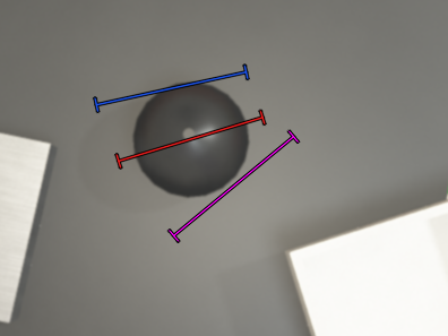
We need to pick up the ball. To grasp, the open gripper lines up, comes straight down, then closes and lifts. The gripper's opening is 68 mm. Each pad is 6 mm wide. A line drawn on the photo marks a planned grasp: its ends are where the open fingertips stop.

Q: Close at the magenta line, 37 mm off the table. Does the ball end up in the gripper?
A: No
